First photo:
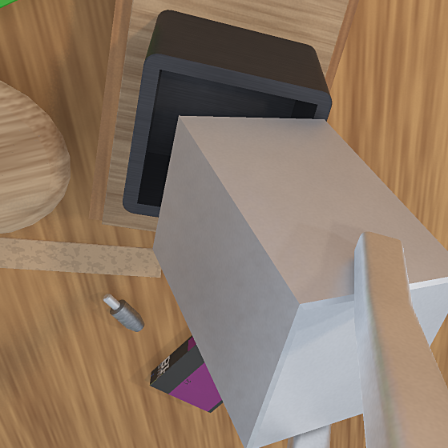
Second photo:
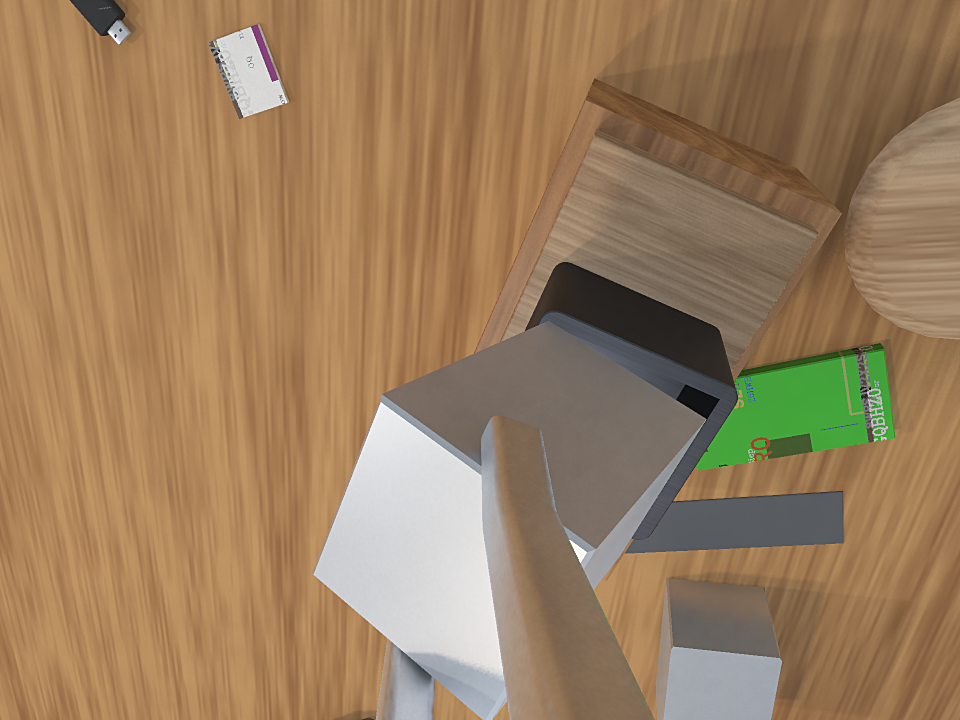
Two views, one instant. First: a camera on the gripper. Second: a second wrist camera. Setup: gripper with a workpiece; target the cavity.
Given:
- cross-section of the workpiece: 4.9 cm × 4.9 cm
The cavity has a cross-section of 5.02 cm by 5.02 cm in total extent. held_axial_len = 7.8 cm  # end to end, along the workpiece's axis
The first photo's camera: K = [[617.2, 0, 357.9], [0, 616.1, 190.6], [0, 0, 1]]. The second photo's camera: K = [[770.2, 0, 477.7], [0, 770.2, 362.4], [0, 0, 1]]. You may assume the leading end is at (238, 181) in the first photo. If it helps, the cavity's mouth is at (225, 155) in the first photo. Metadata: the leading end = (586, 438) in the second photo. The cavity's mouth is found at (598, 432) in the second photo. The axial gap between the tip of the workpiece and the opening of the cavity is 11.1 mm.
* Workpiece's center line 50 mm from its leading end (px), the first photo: (308, 285)
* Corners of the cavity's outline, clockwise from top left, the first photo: (159, 69), (317, 104), (279, 225), (137, 203)
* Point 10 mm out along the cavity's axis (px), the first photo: (225, 170)
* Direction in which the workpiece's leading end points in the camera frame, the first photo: [-0.51, -0.58, 0.64]
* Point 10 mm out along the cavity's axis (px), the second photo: (597, 450)
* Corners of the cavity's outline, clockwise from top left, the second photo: (555, 327), (720, 399), (637, 528), (488, 463)
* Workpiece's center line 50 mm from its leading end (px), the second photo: (501, 508)
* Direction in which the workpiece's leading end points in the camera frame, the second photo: [0.50, -0.23, 0.84]
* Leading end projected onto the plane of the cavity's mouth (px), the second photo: (587, 419)
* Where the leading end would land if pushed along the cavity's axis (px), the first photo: (237, 164)

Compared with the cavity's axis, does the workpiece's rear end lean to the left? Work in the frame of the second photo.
Yes

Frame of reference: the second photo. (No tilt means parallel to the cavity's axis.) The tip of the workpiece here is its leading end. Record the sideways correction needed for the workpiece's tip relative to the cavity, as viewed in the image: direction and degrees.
Left, 20°

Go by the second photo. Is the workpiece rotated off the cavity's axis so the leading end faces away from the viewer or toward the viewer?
Away

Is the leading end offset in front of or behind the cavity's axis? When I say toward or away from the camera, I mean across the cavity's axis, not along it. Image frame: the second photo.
In front

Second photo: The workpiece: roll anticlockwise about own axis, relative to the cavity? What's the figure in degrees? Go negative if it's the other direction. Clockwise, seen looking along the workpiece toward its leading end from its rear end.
0

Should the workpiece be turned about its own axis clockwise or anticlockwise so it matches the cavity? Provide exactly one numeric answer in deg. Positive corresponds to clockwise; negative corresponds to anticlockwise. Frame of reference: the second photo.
0
